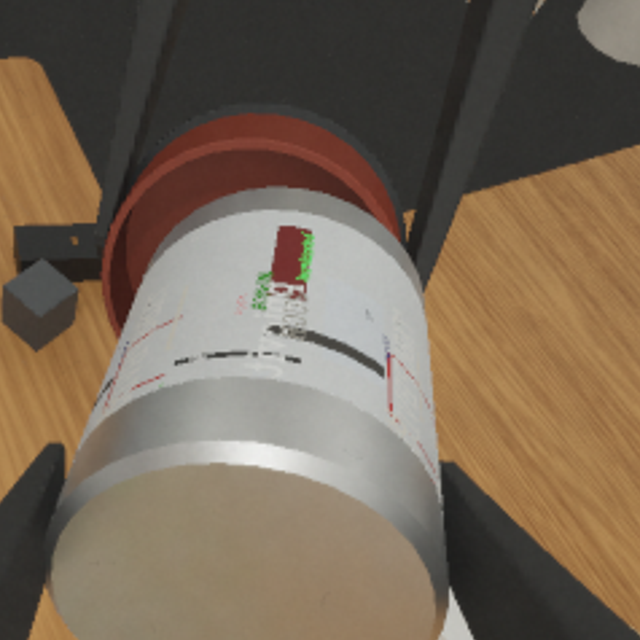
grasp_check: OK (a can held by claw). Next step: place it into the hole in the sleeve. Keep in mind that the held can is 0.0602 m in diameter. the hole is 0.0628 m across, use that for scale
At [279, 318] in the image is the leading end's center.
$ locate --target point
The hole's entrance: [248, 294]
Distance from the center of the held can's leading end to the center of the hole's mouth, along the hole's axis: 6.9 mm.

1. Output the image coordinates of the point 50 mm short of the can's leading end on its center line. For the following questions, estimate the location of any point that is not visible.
[257, 472]

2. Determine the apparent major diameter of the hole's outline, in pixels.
286 px

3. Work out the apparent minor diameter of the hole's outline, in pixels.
264 px

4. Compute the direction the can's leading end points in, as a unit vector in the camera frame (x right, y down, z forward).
[0.15, -0.66, 0.74]

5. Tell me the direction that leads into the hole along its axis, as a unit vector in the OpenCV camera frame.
[0.15, -0.59, 0.80]

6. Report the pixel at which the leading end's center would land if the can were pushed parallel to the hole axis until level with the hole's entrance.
[281, 304]

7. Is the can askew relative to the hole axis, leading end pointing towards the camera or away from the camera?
towards

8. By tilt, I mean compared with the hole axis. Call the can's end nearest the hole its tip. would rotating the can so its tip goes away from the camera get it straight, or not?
yes

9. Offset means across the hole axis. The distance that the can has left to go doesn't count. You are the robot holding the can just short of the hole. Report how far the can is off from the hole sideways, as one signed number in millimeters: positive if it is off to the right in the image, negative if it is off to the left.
+7.4 mm

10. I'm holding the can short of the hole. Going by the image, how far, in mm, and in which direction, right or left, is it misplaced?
7.4 mm, right

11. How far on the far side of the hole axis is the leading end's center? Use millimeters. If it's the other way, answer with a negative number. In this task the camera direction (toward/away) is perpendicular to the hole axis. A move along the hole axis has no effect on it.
1.0

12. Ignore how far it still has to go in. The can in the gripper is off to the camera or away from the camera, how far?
Away from the camera, 1.0 mm.
